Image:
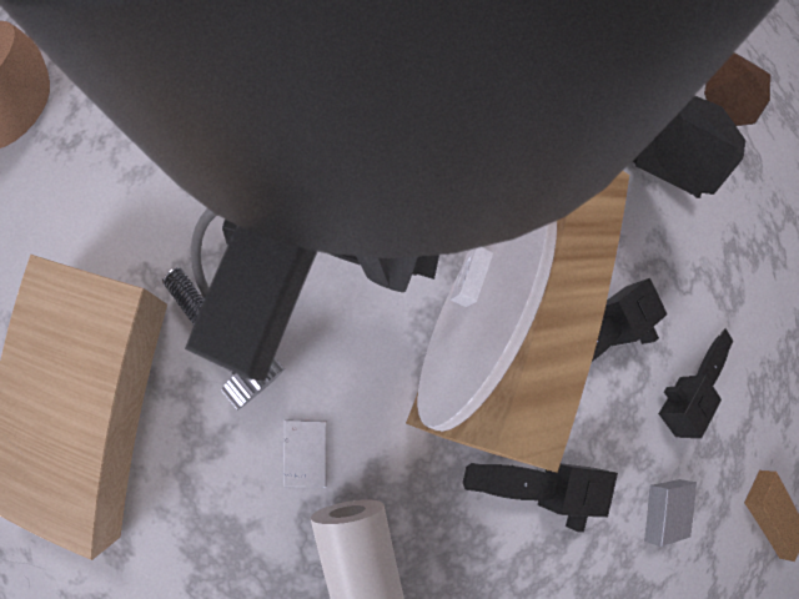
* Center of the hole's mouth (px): [463, 272]
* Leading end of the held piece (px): [435, 264]
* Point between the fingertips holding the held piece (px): [398, 258]
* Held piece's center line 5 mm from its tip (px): [424, 261]
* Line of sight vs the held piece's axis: 71.5 degrees
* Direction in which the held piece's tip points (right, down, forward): [0.93, 0.26, 0.26]
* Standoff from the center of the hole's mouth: 12.0 mm
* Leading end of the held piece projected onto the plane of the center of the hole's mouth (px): [461, 277]

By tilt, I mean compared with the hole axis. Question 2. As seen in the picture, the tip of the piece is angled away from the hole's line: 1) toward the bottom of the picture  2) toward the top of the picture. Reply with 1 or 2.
2

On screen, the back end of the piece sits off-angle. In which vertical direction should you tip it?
Up

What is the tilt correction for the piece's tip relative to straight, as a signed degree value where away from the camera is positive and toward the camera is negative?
-9.5°

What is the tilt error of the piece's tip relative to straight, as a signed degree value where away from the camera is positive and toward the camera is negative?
+9.5°

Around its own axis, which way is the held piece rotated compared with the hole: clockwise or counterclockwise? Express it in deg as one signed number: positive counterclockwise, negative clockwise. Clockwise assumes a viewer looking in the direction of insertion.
-2.4

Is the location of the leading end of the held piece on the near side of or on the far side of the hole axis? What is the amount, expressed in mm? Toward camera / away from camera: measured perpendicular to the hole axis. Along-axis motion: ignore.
Unclear from this view: somewhere between 2.0 mm to the near side and 9.0 mm to the far side. A closer look or another angle would help.
